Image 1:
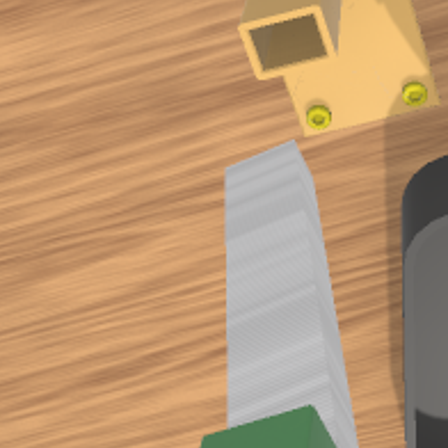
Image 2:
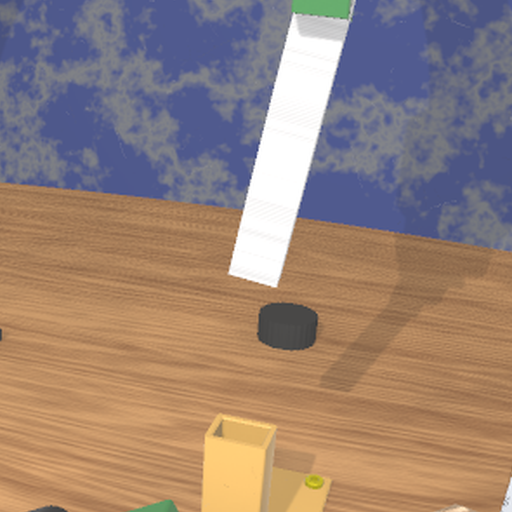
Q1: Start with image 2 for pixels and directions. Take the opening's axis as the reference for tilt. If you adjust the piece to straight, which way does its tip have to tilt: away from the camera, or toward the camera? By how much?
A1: Toward the camera, 2 degrees

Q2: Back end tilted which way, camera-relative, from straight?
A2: Toward the camera.

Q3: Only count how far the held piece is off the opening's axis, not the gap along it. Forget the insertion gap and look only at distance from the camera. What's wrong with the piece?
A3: Too close to the camera.

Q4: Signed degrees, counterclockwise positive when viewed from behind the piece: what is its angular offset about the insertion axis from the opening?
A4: +5

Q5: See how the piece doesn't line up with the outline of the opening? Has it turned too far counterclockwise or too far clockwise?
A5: counterclockwise

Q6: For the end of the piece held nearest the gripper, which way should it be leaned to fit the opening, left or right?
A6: left
